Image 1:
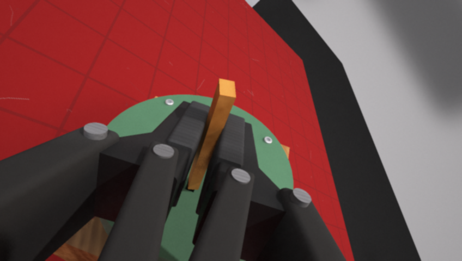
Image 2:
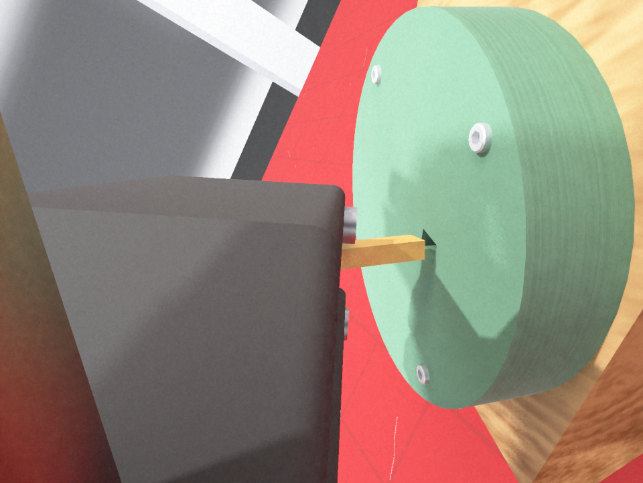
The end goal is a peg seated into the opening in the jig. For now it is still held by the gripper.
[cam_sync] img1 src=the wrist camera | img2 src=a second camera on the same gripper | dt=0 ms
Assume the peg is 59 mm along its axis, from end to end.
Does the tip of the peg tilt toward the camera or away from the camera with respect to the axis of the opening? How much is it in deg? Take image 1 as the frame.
Away, 5°
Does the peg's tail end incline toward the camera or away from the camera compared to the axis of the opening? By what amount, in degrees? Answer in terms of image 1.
Toward, 5°
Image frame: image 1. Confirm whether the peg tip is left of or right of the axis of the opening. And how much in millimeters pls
Right, 0.9 mm
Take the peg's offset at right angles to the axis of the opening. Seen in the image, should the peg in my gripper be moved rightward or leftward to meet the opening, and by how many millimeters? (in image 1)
Leftward, 0.9 mm
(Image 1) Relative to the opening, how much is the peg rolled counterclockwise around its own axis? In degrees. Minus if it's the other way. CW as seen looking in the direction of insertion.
20
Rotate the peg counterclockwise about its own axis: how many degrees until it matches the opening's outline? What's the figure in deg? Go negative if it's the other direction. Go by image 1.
-20
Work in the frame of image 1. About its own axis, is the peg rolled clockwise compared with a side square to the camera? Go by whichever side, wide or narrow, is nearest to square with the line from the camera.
No
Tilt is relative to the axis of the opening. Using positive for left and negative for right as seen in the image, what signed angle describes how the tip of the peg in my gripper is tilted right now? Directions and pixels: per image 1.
2°
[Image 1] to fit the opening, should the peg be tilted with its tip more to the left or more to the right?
right
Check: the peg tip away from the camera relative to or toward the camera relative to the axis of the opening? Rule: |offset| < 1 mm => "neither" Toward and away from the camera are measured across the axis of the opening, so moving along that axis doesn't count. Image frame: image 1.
Toward
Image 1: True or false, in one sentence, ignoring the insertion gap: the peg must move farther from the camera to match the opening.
True, it must move farther from the camera.
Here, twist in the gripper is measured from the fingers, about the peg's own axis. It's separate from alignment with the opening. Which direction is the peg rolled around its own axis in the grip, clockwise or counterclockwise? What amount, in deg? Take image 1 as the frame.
Counterclockwise, 14°
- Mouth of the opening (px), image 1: x=191, y=183
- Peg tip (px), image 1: x=193, y=182
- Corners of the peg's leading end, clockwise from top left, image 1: x=188, y=175, x=198, y=176, x=198, y=189, x=187, y=189
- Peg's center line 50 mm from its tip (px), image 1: x=219, y=108
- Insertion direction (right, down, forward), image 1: [-0.25, 0.69, 0.68]
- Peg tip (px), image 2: x=417, y=246
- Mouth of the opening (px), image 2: x=428, y=246
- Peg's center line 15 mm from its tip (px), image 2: x=360, y=252
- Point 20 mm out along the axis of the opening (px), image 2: x=351, y=254
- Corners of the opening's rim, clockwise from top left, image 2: x=423, y=228, x=436, y=245, x=433, y=264, x=420, y=246
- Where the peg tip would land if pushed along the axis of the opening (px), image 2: x=430, y=245
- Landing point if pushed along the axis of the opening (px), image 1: x=192, y=186
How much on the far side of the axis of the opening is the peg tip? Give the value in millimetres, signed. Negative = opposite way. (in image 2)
-1.7
